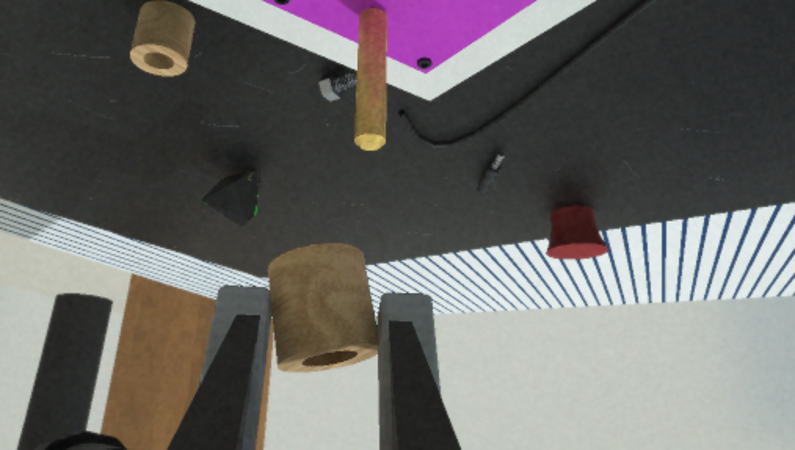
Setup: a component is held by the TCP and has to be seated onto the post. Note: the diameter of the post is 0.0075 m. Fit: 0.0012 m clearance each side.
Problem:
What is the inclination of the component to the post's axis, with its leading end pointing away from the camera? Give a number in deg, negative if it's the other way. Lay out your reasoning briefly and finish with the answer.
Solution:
Leading end at (315, 262)
10 mm back along its center line: (323, 314)
If it were straight, that would be at (312, 316)
The difference has a component of 1.0 px closer to the camera
At about 1.0 px/mm, that's 1.0 / 1.0 = 1.0 mm
Its back end leans asin(1.0 / 10) = 6° that way, so its leading end points farther from the camera
So: 6
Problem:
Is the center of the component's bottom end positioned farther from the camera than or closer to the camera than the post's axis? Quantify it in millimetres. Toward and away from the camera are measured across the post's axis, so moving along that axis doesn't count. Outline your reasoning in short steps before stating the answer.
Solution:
Leading end at (315, 262), post at (370, 146)
Gap along the axis ≈ 32.5 mm
Pushed straight on, it lands at (325, 111)
Its miss has a component of 33.0 px closer to the camera
Scale that way ≈ 2.07 px/mm
Offset = 33.0 / 2.07 = 15.9 mm
So: 15.9 mm closer
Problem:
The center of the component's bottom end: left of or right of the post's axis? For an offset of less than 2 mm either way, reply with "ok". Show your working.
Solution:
Leading end at (315, 262), post at (370, 146)
Gap along the axis ≈ 32.5 mm
Pushed straight on, it lands at (325, 111)
Its miss has a component of 46.1 px left
Scale that way ≈ 4.45 px/mm
Offset = 46.1 / 4.45 = 10.4 mm
So: left
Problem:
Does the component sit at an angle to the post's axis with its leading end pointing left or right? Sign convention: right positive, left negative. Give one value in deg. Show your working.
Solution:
Leading end at (315, 262)
10 mm back along its center line: (323, 314)
If it were straight, that would be at (312, 316)
The difference has a component of 11.0 px right
At about 5.54 px/mm, that's 11.0 / 5.54 = 2.0 mm
Its back end leans asin(2.0 / 10) = 12° that way, so its leading end points left
So: -12
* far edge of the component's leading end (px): (317, 278)
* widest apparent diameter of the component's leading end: 96 px
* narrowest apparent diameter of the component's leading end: 35 px
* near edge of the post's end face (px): (370, 142)
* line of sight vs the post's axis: 64°
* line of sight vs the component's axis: 69°
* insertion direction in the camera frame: [0.03, -0.90, 0.42]
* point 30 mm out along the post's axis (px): (367, 271)
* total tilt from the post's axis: 13°
